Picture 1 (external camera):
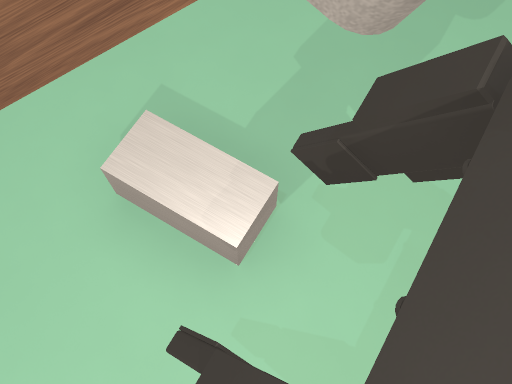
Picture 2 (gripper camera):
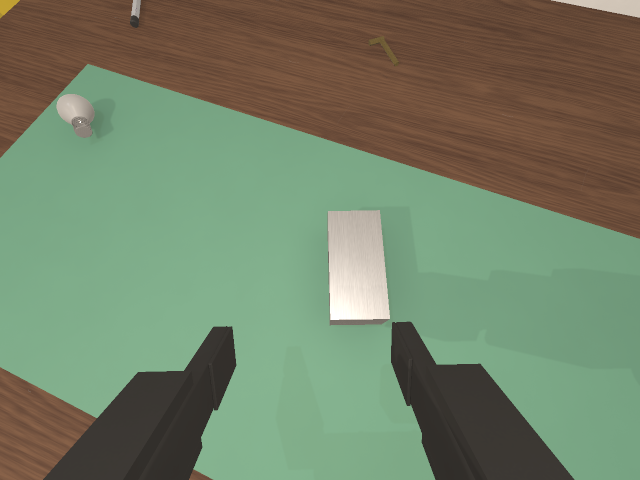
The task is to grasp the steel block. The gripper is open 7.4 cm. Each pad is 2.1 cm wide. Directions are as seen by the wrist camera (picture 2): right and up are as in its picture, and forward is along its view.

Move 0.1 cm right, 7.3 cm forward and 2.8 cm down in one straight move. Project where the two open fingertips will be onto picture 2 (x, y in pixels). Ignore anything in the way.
[264, 350] and [369, 348]

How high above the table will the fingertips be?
1.4 cm

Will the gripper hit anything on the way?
No

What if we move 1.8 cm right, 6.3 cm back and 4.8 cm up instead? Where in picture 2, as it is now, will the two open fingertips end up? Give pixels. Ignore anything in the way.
[238, 246] and [513, 238]

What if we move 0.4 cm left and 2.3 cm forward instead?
[238, 331] and [373, 328]
